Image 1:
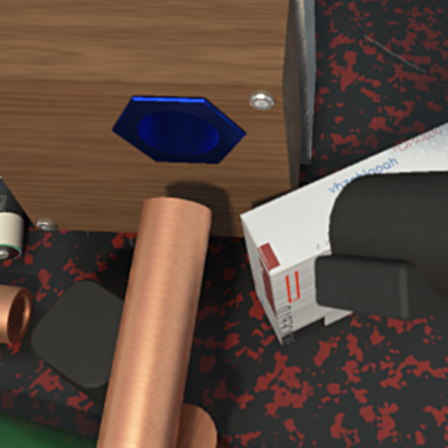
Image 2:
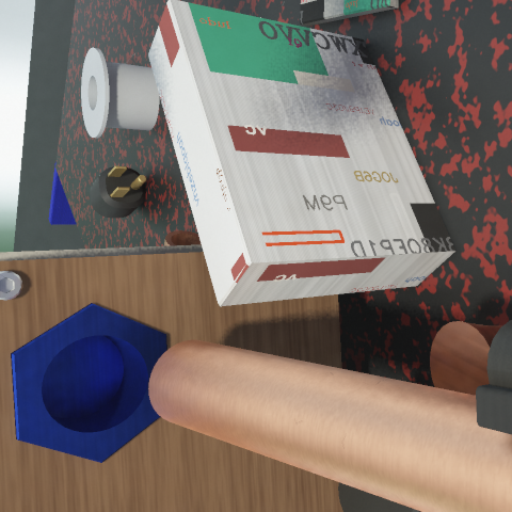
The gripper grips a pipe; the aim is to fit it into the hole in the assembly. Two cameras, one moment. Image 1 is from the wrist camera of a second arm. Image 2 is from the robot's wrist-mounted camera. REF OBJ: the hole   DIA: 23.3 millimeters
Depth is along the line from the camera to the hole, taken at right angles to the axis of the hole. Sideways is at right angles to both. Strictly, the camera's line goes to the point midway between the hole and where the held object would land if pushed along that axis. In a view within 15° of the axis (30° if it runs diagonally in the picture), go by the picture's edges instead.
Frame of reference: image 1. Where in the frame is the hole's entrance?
[178, 133]
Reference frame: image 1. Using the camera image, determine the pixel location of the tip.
[178, 208]
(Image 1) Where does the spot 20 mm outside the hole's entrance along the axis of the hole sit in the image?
[168, 195]
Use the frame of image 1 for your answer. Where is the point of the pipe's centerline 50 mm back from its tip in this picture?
[146, 385]
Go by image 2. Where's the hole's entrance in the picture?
[97, 383]
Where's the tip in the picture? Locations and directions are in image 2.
[189, 381]
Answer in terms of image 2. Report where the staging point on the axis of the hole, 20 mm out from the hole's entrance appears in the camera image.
[122, 394]
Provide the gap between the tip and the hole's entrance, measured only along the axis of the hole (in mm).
15.6 mm
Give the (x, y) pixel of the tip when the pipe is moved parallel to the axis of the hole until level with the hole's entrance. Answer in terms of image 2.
[166, 374]
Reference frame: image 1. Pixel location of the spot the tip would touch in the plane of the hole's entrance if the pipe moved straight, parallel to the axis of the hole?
[185, 162]
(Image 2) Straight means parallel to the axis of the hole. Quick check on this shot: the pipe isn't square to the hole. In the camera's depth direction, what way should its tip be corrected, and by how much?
Away from the camera, 10.3°
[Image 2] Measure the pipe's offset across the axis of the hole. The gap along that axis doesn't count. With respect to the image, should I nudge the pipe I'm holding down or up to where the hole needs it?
down
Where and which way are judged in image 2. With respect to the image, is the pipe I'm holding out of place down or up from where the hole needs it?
up
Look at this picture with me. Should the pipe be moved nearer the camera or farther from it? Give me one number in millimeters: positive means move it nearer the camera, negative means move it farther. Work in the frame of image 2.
+14.1 mm
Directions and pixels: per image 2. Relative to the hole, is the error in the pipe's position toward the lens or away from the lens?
Away from the lens
